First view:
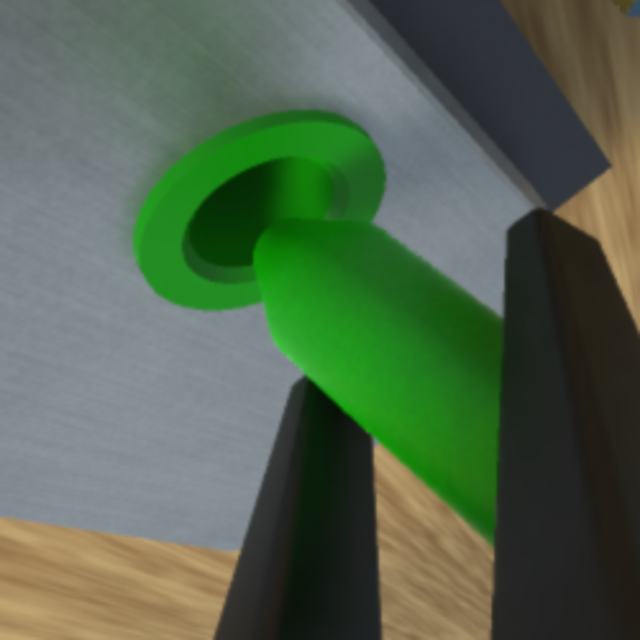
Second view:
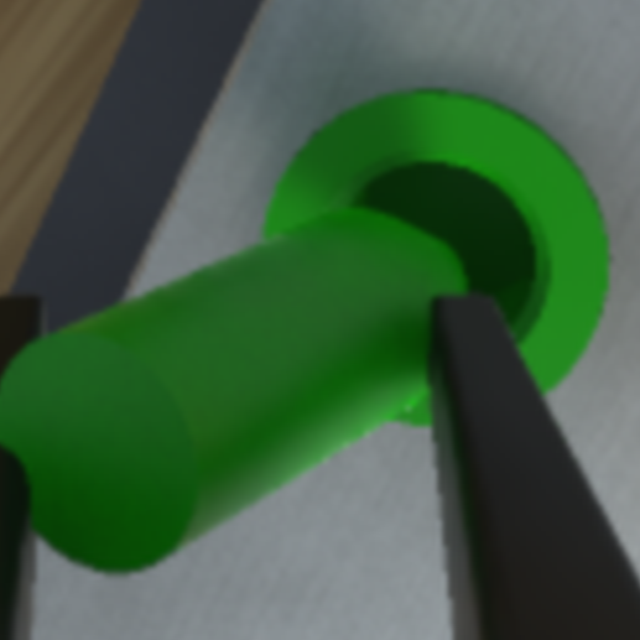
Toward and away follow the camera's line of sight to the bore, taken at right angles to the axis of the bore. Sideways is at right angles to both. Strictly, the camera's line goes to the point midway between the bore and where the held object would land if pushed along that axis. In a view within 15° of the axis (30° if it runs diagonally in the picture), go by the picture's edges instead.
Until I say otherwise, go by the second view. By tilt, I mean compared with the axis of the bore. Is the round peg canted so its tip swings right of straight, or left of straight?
Right
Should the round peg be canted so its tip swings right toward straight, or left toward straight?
Left
